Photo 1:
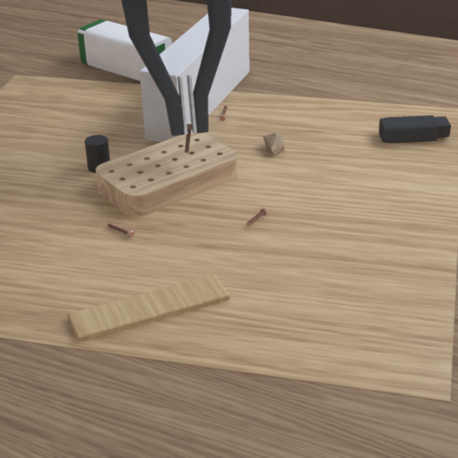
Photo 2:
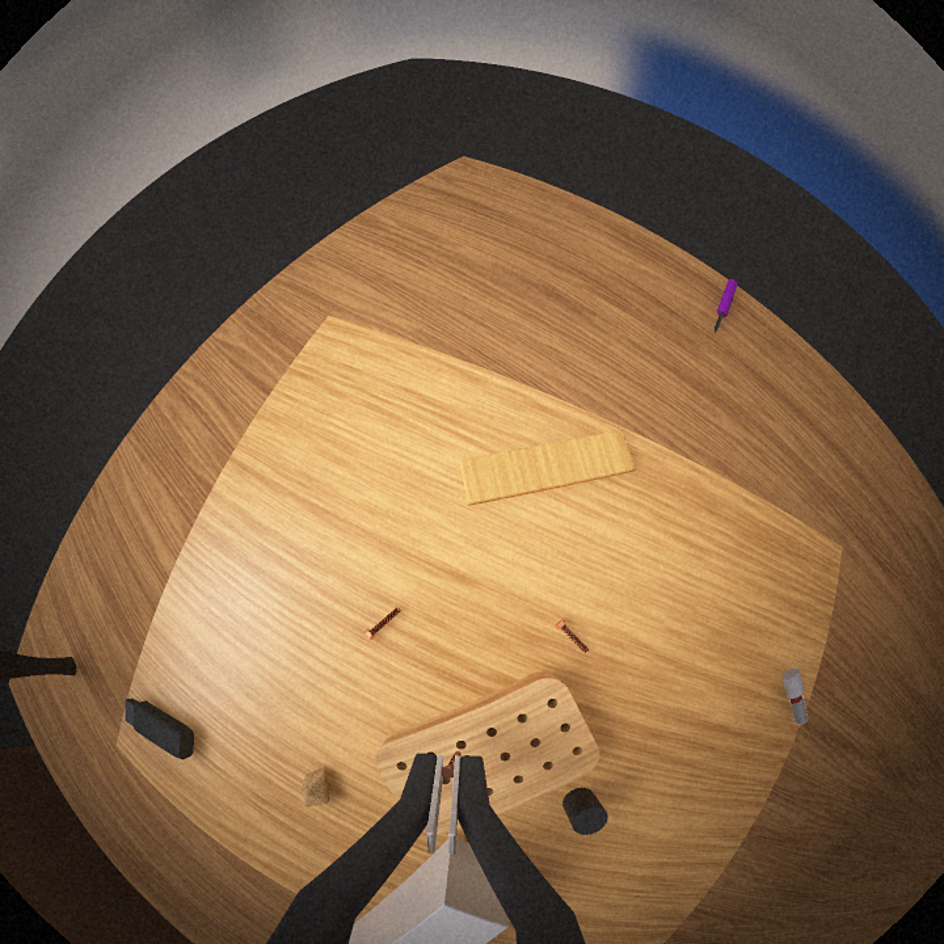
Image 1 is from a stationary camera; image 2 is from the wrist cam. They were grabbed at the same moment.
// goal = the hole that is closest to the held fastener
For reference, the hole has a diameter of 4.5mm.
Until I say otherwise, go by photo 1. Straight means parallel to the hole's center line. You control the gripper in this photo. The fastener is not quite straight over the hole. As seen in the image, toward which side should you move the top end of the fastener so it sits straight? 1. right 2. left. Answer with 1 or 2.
2
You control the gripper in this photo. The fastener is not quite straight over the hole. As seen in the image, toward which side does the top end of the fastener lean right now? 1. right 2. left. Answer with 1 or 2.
1
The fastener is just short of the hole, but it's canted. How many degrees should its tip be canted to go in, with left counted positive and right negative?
-8°
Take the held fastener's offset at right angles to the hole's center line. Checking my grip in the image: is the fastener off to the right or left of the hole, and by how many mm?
Right, 0.9 mm
